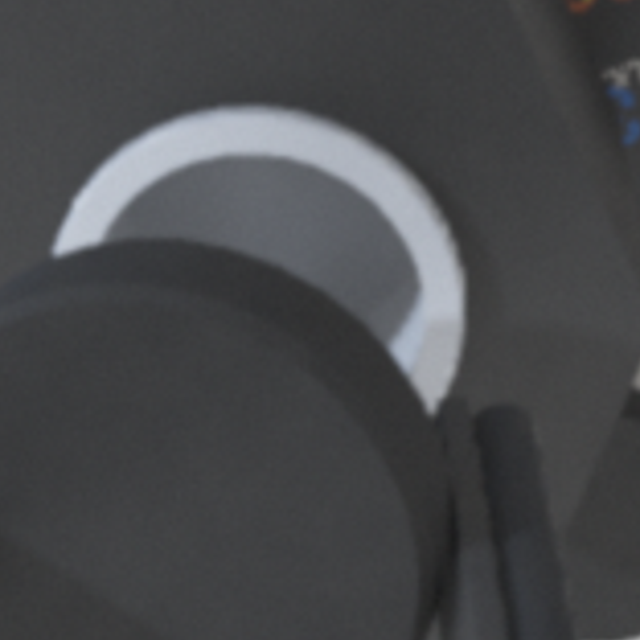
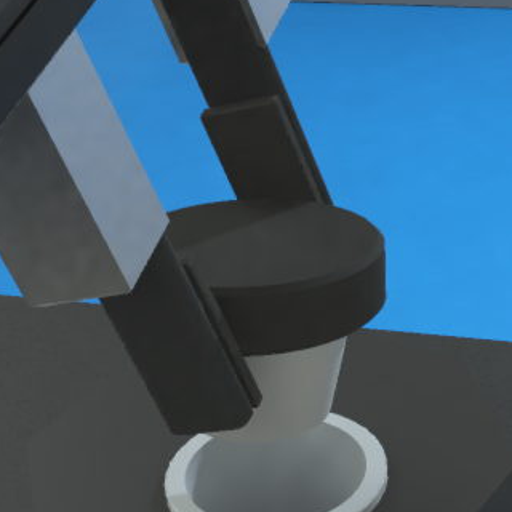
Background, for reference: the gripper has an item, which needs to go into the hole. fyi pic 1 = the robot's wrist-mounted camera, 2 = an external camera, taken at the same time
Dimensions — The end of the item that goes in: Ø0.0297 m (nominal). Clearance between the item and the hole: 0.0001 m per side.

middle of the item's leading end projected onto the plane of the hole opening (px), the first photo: x=253, y=331
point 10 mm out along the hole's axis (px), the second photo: x=269, y=419
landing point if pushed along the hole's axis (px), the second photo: x=265, y=468
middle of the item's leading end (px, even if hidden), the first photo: x=241, y=390
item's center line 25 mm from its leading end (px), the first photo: x=158, y=532
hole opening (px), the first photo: x=253, y=314
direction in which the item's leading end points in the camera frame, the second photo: [0.03, 0.91, 0.42]
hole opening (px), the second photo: x=275, y=469

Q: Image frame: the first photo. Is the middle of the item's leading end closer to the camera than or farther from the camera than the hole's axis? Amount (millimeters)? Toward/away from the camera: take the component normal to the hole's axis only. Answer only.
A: farther, 1.6 mm

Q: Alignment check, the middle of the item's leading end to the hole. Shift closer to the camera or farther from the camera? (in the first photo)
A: closer
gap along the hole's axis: 11.9 mm

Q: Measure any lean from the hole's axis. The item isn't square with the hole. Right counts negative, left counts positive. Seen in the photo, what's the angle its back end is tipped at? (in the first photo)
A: 9°

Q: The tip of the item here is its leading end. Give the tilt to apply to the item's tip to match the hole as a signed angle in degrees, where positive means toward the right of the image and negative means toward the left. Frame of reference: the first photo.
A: -9°
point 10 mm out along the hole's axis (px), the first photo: x=243, y=362
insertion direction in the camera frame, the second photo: [0.07, 0.84, 0.54]
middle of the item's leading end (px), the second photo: x=258, y=409
